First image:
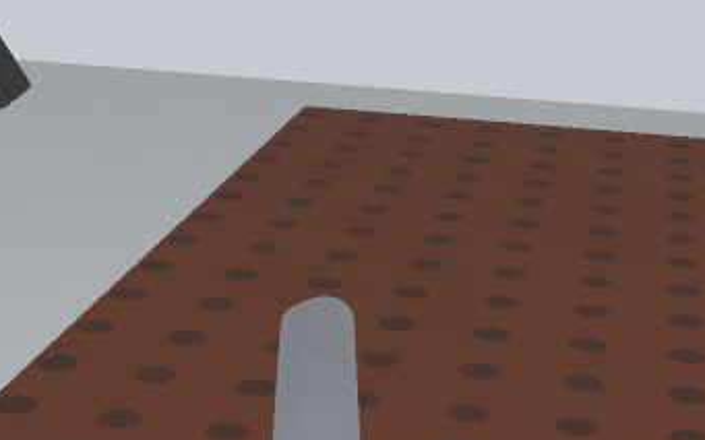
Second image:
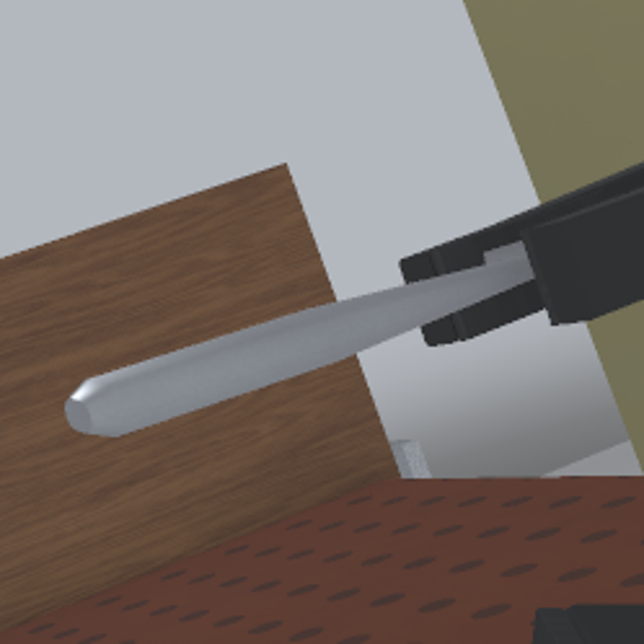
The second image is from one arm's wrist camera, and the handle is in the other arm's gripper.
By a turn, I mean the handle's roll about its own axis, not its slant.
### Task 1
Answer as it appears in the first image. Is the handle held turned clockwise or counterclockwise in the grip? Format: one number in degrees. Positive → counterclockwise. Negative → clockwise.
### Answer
17

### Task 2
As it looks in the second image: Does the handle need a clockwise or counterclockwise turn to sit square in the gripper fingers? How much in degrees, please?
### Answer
Counterclockwise, 17°

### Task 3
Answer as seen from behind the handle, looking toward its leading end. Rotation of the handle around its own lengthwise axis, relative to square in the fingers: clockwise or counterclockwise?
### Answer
Counterclockwise

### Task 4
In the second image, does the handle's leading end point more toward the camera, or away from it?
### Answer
Toward
